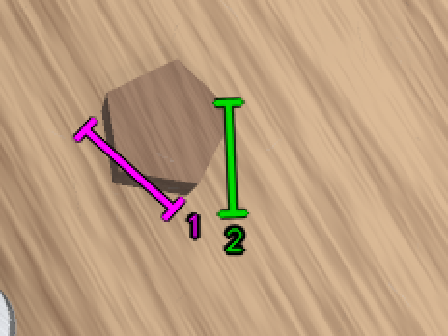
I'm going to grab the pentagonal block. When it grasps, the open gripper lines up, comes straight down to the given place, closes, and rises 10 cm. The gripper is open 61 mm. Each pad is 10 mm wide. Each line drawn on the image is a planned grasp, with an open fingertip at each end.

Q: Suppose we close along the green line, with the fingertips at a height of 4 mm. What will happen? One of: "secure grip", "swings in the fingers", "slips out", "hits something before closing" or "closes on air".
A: slips out
